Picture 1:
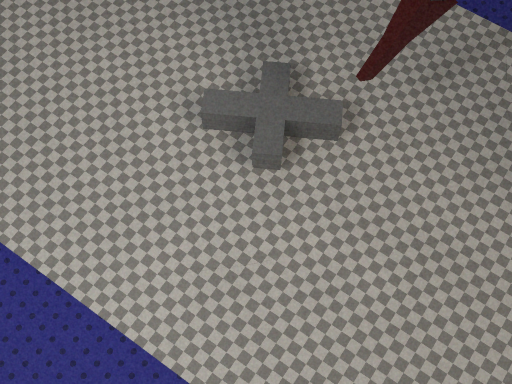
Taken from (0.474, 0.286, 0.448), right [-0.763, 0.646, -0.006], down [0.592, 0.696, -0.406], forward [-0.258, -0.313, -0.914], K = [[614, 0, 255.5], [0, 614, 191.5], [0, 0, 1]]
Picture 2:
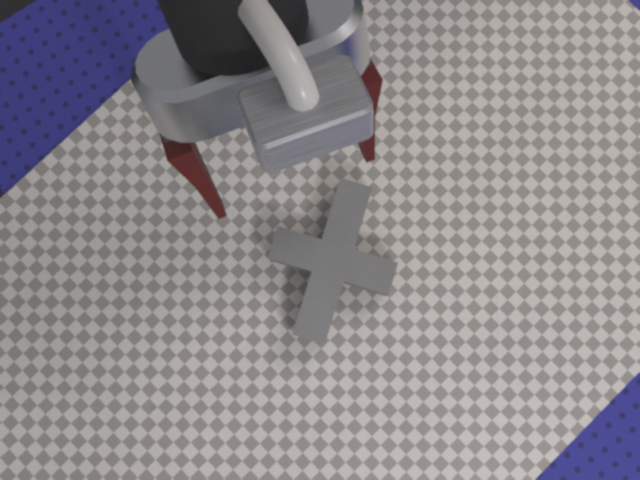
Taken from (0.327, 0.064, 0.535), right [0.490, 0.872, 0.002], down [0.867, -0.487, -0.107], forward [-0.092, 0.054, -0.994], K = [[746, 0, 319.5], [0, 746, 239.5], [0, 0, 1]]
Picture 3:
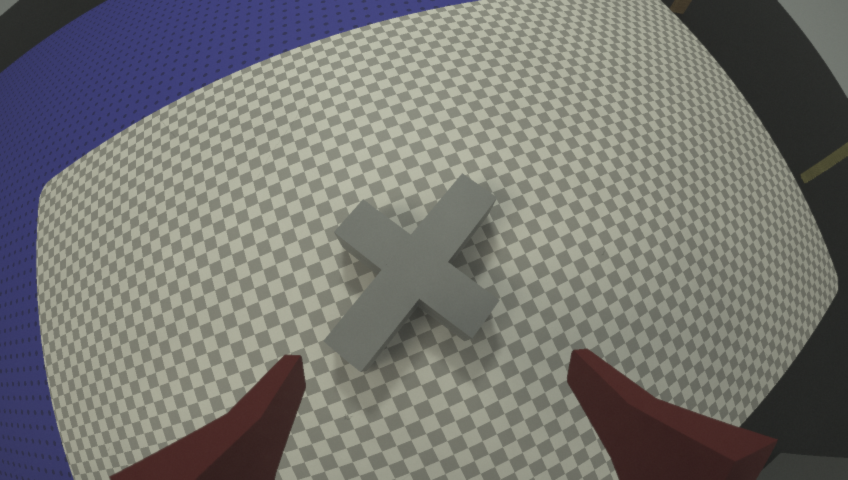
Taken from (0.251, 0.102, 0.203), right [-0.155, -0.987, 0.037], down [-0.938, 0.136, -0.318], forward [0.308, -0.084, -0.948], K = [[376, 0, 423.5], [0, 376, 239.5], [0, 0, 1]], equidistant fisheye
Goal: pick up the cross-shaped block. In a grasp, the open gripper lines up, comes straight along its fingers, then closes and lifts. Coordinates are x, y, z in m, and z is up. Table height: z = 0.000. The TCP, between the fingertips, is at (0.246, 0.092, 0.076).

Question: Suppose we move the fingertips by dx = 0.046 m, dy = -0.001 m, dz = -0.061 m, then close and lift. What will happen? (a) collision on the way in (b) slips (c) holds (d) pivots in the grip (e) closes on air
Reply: c

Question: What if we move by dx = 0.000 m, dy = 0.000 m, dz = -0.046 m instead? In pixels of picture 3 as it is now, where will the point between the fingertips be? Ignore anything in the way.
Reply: (432, 370)

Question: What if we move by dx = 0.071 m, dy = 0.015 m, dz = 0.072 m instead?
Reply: (342, 40)
